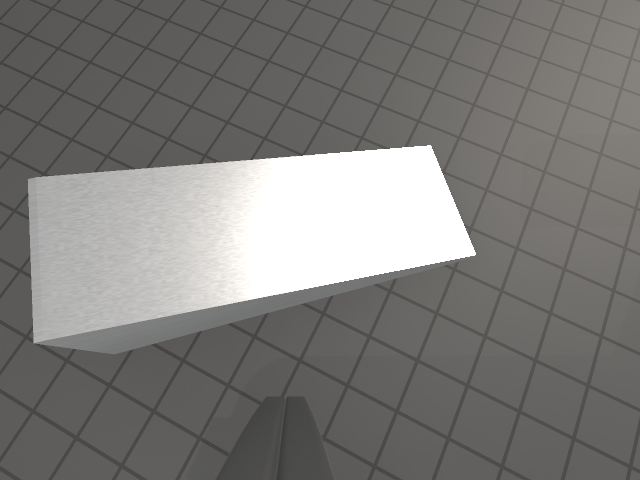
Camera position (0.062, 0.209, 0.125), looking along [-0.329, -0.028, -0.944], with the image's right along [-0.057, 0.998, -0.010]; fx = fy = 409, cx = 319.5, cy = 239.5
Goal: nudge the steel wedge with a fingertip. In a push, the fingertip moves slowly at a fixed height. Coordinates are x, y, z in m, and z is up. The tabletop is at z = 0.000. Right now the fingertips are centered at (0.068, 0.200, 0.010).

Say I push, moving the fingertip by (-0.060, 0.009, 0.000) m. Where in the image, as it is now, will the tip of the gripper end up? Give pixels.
(331, 199)

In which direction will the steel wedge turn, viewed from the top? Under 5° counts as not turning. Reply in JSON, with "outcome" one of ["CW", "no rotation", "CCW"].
{"outcome": "CCW"}

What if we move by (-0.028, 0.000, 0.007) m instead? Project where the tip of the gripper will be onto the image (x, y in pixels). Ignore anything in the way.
(292, 296)
